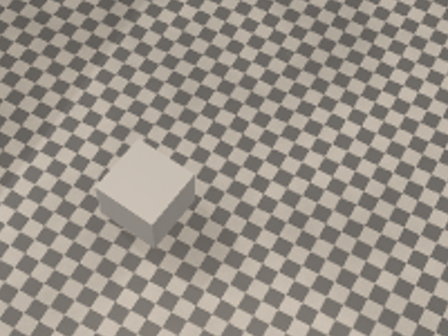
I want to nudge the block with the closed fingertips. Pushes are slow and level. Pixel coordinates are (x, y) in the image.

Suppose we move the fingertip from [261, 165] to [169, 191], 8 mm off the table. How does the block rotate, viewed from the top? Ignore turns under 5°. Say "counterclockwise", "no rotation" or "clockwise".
clockwise
